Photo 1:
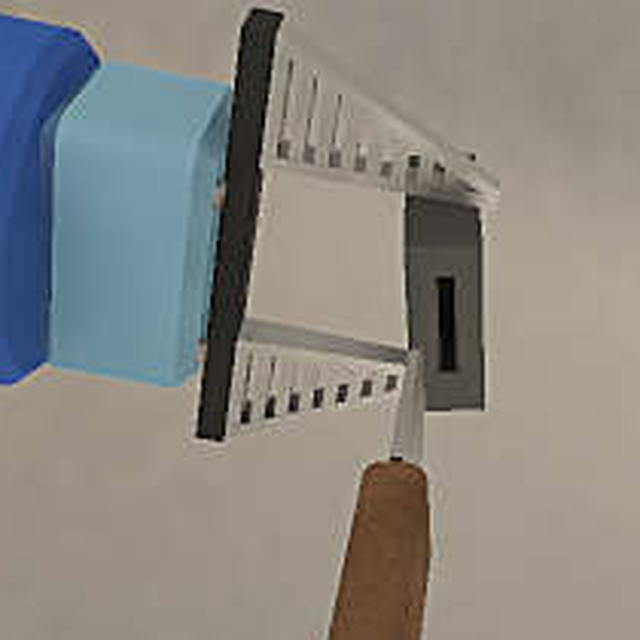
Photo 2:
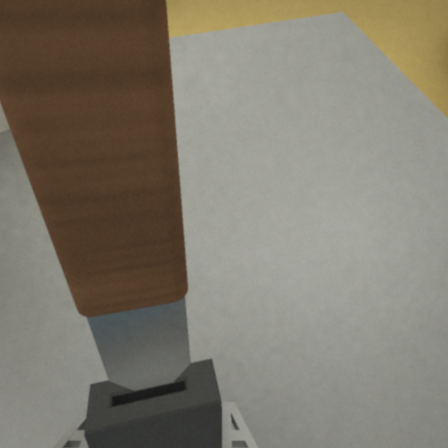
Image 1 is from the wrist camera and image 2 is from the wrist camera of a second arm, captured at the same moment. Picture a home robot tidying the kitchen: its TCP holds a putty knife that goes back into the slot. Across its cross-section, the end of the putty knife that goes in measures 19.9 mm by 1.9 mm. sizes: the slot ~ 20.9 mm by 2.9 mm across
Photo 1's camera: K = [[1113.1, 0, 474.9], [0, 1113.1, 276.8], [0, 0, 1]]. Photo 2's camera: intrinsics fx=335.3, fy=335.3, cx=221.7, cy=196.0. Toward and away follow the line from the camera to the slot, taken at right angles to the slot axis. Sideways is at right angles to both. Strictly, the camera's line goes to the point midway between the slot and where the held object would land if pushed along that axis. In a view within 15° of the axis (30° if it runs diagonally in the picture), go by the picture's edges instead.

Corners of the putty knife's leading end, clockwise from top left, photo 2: (134, 387), (172, 378), (173, 382), (134, 390)
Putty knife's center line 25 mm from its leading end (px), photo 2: (141, 326)
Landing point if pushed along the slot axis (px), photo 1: (421, 338)
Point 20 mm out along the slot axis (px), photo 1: (449, 394)
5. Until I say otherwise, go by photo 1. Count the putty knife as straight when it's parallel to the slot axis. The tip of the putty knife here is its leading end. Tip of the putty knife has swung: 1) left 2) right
2
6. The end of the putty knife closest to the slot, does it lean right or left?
It leans right.
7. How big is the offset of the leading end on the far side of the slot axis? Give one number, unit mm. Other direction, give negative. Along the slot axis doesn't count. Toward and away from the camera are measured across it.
2
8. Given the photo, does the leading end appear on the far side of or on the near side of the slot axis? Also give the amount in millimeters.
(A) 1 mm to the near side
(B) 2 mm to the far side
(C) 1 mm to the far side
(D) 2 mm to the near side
B
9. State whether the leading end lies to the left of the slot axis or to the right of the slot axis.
Left
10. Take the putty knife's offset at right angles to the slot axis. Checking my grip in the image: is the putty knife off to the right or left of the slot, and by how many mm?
Left, 5 mm
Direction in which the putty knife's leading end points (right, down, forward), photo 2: [0.00, 0.83, 0.56]
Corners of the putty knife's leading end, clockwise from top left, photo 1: (417, 348), (422, 348), (424, 393), (419, 393)
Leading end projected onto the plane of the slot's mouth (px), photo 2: (158, 407)
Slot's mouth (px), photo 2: (149, 391)
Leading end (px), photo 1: (421, 371)
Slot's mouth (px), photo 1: (447, 327)
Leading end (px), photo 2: (154, 384)
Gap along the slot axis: 10 mm
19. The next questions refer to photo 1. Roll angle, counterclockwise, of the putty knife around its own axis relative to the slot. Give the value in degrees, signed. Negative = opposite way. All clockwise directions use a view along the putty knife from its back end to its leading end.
0
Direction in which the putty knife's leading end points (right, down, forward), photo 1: [0.05, -0.52, 0.85]
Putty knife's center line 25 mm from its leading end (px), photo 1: (405, 464)
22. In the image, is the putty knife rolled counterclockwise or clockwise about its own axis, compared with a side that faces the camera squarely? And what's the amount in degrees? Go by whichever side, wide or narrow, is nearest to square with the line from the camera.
9° counterclockwise
